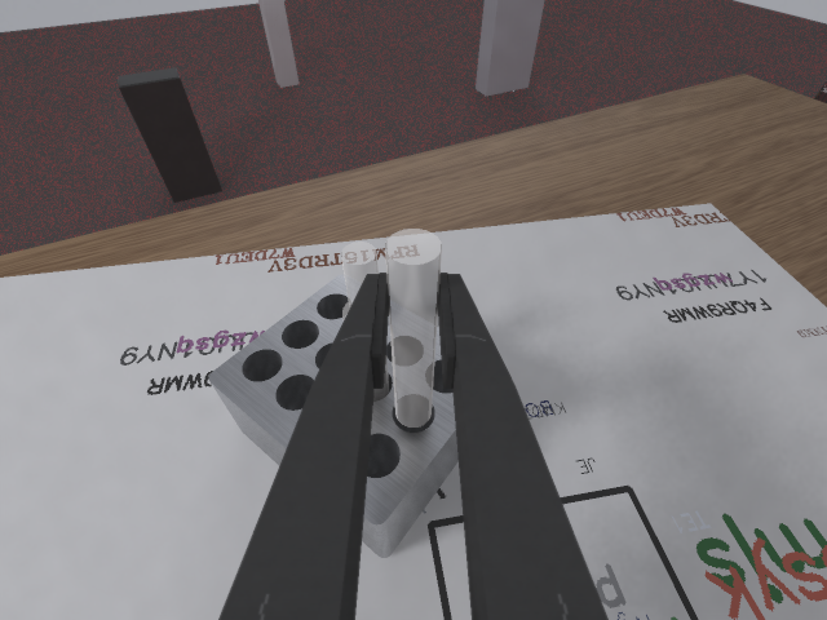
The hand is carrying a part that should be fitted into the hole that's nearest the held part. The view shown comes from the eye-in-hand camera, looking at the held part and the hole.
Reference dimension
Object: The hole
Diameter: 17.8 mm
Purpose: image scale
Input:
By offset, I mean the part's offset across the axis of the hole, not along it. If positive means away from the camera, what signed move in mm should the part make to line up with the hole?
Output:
+2.5 mm

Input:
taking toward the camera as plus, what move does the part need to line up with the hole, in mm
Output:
-2.5 mm
